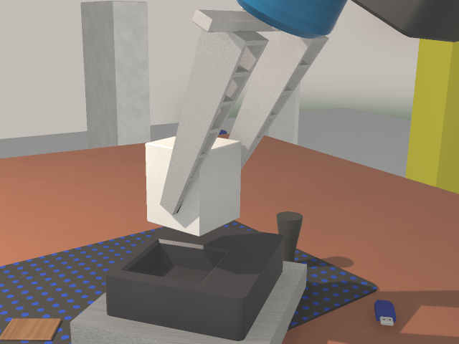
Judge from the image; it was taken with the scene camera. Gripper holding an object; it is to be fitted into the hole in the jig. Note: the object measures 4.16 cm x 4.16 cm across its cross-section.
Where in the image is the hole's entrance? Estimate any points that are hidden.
(178,259)

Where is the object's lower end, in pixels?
(194,219)

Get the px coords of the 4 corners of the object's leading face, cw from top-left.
(148,221), (189,205), (238,218), (199,236)

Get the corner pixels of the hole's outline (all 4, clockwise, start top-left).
(125,268), (159,240), (227,250), (200,281)

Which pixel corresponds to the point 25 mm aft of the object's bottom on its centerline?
(194,182)

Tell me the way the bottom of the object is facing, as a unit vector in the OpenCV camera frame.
[-0.02, 0.96, 0.26]

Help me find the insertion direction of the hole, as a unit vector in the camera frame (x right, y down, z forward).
[-0.02, 0.96, 0.26]

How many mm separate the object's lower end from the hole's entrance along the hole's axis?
24 mm

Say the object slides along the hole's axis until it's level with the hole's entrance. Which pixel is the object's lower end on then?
(194,255)

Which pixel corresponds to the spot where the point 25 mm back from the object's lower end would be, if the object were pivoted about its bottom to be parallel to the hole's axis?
(194,182)

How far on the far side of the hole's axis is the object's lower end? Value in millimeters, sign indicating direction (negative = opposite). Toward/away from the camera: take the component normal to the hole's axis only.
5

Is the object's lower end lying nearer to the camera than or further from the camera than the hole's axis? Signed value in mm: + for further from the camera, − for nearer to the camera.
5

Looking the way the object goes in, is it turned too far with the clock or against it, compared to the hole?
With it

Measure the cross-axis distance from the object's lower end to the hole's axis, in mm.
12 mm

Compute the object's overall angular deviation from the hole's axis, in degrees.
0°
